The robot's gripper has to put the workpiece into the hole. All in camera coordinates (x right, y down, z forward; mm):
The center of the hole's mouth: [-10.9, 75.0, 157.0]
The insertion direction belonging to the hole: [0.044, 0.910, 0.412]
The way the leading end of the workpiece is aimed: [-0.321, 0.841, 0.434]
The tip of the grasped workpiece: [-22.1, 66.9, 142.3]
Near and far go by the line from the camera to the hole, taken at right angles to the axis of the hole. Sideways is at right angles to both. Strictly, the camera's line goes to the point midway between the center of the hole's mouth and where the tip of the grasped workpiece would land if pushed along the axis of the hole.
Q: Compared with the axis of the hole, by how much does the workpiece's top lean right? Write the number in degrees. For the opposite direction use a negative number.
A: 20
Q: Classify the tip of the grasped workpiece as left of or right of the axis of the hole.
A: Left
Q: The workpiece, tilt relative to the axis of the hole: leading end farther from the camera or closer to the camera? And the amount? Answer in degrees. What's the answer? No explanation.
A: 7° farther
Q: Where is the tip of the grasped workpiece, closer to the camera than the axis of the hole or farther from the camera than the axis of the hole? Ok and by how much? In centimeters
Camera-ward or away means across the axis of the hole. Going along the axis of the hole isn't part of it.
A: 0.8 cm closer
